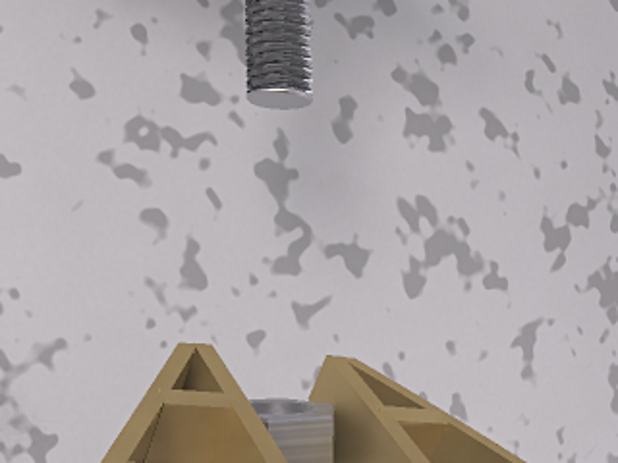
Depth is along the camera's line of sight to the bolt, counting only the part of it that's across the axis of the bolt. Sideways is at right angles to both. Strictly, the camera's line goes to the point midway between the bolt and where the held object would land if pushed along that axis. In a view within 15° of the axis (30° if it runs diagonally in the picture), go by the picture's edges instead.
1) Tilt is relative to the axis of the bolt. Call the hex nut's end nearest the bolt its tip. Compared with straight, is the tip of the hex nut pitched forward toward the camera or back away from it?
The tip is pitched forward toward the camera.
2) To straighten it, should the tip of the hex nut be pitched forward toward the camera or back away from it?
The tip should be pitched back away from the camera.
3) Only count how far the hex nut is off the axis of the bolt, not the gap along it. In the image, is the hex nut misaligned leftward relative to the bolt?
No
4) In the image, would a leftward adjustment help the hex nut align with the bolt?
Yes
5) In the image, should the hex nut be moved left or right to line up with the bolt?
Left
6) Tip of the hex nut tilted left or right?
Left
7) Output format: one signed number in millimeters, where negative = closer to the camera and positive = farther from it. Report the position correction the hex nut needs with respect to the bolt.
5.6
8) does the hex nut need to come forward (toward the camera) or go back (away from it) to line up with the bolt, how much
back, 5.6 mm
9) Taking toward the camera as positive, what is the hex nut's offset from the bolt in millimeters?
5.6 mm
